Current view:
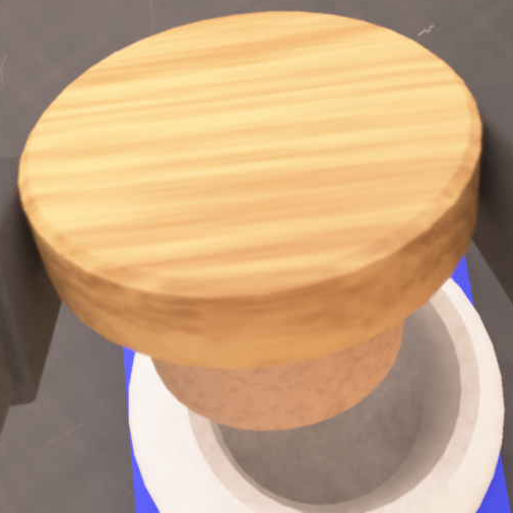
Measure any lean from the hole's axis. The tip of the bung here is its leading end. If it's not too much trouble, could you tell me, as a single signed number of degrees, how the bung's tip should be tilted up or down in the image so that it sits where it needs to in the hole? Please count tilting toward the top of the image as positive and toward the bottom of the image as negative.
+34.0°
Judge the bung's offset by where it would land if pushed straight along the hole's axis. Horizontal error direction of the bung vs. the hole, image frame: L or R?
L
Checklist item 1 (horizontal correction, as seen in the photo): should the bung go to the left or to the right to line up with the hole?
Right
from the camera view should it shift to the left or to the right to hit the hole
to the right
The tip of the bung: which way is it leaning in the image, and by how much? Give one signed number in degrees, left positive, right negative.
-6.2°
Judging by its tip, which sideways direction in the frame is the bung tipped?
Right
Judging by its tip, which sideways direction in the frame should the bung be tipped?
Left
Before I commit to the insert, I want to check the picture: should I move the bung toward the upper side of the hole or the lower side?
Move it toward the lower side in the picture.
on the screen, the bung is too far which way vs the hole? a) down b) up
b
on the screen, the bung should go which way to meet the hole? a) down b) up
a
